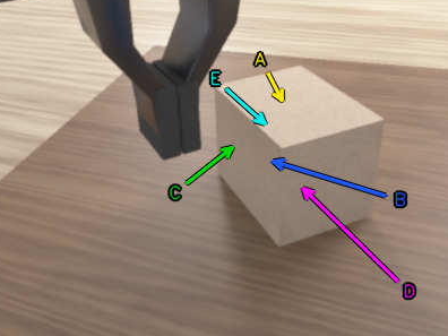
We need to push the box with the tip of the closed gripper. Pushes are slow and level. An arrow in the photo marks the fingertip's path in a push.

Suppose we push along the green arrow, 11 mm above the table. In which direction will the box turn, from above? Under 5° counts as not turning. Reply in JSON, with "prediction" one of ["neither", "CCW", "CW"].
{"prediction": "CW"}
